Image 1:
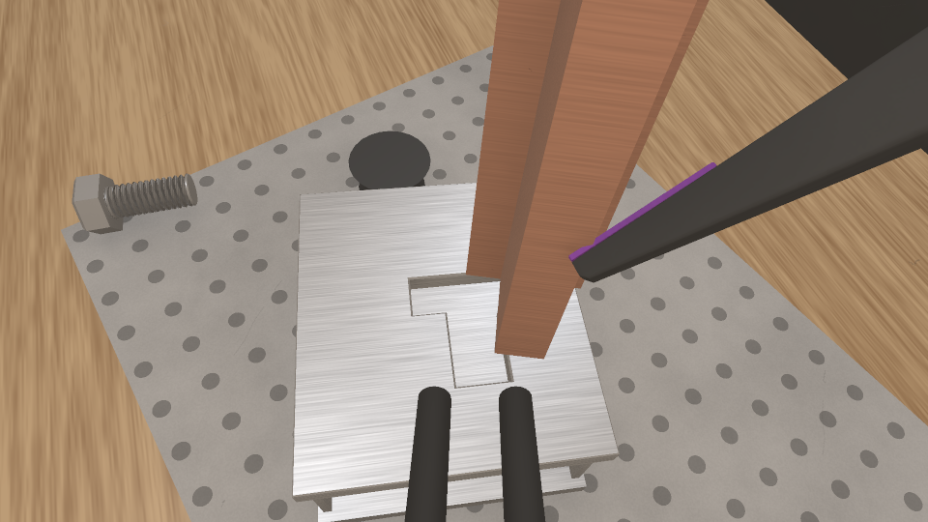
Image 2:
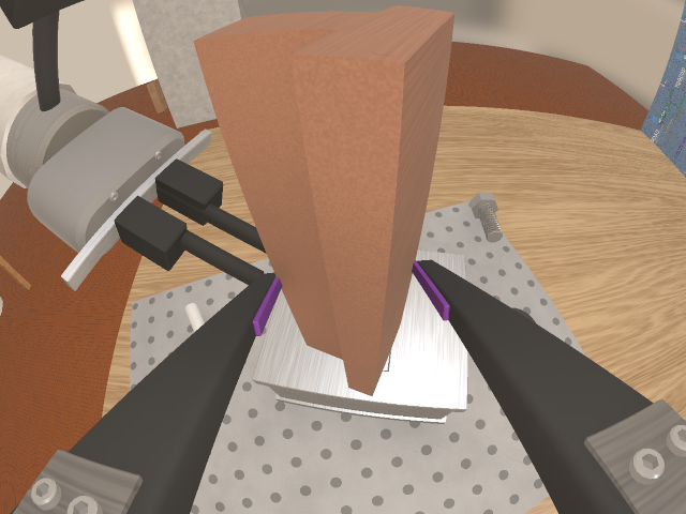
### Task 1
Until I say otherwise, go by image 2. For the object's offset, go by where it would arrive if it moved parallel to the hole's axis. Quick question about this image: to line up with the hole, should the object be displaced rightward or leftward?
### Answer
It should be displaced rightward.
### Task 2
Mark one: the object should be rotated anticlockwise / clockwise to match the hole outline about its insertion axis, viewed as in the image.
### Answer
anticlockwise
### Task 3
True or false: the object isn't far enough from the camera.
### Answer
True
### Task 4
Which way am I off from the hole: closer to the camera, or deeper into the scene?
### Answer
Closer to the camera.
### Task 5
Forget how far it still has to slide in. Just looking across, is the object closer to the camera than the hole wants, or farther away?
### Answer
closer
